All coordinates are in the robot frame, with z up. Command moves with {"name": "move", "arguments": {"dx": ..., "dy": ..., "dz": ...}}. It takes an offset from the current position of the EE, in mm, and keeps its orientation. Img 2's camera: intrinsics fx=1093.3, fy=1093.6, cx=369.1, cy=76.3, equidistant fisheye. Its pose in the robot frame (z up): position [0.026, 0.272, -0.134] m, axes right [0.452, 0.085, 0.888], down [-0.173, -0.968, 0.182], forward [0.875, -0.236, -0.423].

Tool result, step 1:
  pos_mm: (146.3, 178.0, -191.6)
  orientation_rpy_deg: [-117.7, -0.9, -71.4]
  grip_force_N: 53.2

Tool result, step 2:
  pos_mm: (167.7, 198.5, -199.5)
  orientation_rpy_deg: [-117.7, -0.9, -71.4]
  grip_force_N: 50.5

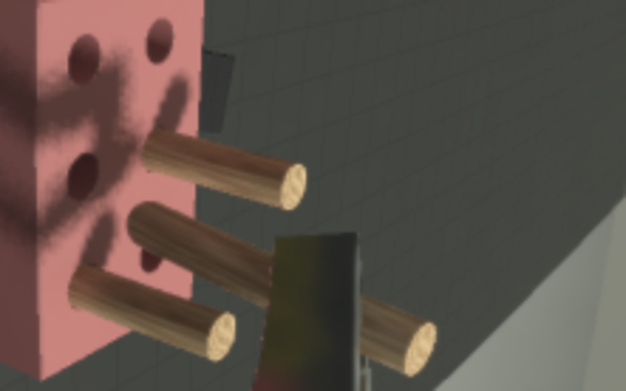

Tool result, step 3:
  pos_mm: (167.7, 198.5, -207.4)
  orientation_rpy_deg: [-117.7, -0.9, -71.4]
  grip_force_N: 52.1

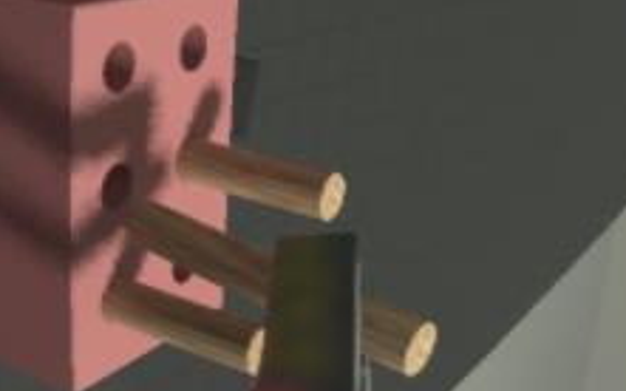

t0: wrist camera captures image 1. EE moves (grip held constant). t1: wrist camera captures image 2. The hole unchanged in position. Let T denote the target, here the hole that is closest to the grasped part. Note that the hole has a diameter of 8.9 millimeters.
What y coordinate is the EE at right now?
198.5 mm

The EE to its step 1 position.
{"name": "move", "arguments": {"dx": -21.4, "dy": -20.5, "dz": 15.8}}

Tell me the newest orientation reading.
[-117.7, -0.9, -71.4]
